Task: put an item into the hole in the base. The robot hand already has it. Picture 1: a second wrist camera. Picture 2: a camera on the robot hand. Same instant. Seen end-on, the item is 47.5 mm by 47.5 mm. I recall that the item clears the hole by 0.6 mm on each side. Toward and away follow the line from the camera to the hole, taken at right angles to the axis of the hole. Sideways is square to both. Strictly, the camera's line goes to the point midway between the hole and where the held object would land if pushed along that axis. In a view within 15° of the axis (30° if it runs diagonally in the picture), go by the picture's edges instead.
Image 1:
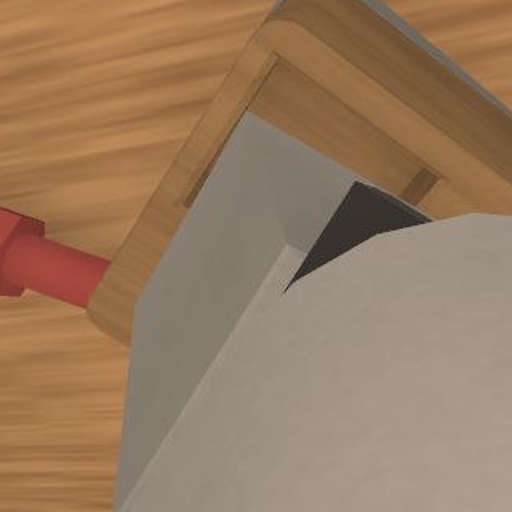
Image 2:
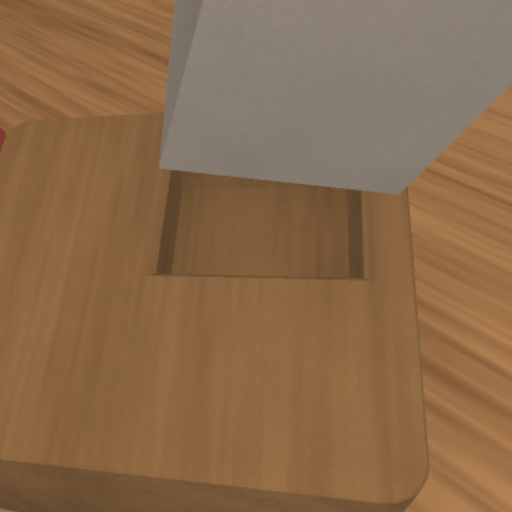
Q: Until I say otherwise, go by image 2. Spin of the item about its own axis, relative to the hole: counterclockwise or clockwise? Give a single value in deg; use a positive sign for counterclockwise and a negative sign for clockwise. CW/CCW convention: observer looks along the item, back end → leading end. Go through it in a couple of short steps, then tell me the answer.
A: Across its leading end, its midline runs from (170, 70) to (392, 93)
Matched to the hole, that would run from (171, 67) to (392, 96)
So it's rolled about 2° counterclockwise
So: 2

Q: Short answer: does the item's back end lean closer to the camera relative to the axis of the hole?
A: Yes

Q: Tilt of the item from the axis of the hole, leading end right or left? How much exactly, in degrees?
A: 15° left

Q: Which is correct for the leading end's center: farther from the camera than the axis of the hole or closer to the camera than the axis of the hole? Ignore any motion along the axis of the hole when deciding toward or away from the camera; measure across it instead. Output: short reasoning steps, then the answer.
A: Image 2: leading end at (281, 82), hole at (260, 193)
Image 1: leading end at (288, 260), hole at (305, 195)
Let g be the gap along the axis, d the offset away from image 2's camera, and s the offset to the right in image 2
s ≈ 3.5 mm
In image 2 it looks 22.8 mm out along the axis: 0.66 g + 0.75 d - 0.01 s = 22.8
In image 1 it looks 2.0 mm across the axis (right is positive): -0.98 d + 0.22 s = 2.0
Solving: g = 36.0 mm, d = -1.3 mm
So: Closer
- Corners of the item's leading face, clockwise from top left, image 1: (247, 113), (432, 219), (321, 381), (139, 301)
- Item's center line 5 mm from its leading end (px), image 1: (291, 269)
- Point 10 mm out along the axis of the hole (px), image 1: (297, 213)
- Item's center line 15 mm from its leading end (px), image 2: (306, 30)
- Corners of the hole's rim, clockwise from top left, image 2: (175, 129), (360, 121), (365, 273), (155, 269)
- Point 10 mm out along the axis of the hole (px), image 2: (260, 166)
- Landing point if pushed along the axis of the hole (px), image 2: (274, 197)
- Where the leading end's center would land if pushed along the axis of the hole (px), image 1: (316, 188)

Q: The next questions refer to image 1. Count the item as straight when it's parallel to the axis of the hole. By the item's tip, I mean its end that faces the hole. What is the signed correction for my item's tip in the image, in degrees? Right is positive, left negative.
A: 15°

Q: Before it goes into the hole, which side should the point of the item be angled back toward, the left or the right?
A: It should be angled back toward the right.

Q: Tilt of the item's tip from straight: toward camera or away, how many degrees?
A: Away, 13°

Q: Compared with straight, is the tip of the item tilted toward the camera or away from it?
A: The tip is tilted 13° away from the camera.
